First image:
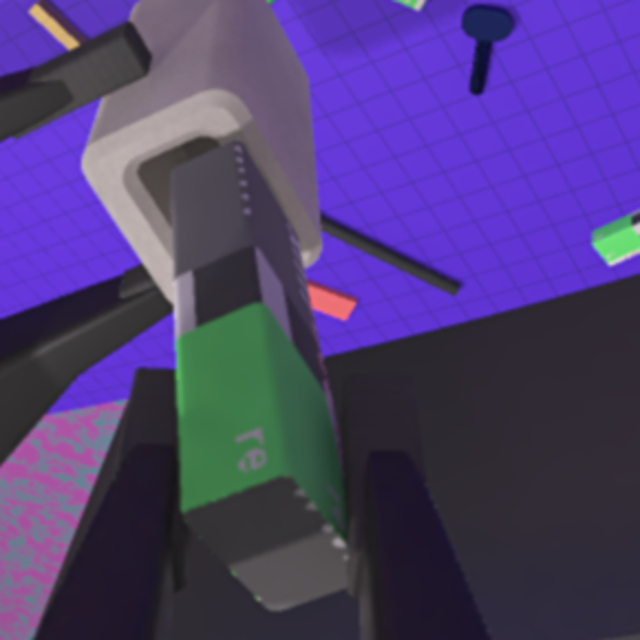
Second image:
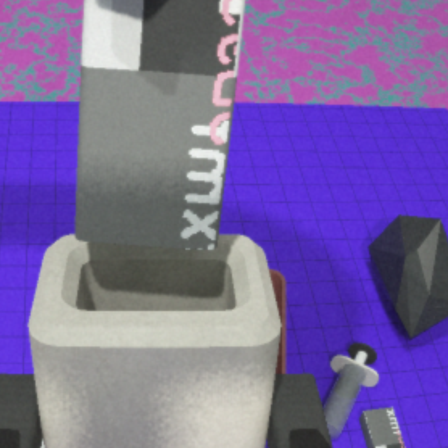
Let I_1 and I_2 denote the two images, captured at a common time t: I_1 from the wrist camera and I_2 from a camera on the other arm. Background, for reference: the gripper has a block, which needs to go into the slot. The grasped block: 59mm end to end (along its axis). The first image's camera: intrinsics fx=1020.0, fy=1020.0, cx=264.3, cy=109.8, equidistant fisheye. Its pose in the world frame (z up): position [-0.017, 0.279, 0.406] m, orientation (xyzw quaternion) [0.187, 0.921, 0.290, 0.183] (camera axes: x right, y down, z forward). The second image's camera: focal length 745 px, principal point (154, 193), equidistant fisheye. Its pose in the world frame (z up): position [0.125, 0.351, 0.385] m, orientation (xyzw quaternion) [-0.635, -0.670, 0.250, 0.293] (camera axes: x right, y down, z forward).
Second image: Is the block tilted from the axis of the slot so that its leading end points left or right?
left

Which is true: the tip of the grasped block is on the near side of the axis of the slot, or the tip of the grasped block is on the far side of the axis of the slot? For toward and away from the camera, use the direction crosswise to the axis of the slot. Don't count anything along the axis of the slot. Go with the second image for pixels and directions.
far side

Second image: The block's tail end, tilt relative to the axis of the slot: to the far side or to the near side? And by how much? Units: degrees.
4° to the far side

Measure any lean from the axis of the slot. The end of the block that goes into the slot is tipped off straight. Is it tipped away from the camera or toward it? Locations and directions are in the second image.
toward

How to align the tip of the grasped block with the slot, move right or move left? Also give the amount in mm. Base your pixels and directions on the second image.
1 mm right

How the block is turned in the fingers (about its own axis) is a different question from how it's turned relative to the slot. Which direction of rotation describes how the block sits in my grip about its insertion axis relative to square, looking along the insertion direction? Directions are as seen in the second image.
Counterclockwise

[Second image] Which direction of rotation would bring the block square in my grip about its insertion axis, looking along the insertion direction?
Clockwise

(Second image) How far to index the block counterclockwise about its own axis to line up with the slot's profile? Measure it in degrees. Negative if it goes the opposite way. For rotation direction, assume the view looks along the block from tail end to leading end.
1

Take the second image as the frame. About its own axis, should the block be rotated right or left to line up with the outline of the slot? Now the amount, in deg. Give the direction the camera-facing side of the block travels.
1° right
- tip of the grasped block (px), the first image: (235, 207)
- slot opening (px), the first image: (206, 213)
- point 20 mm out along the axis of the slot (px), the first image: (198, 295)
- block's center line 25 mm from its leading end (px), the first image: (250, 322)
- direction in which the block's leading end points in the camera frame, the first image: [-0.09, -0.47, 0.88]
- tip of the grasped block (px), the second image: (146, 227)
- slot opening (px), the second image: (156, 274)
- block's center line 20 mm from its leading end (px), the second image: (157, 93)
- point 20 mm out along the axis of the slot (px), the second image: (156, 143)
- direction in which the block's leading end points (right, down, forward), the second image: [-0.07, 0.91, 0.40]
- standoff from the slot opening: 4 mm
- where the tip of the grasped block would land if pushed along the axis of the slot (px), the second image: (146, 252)
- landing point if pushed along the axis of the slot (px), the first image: (236, 191)

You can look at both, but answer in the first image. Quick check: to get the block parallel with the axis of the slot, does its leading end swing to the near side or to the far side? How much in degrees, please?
1° to the far side
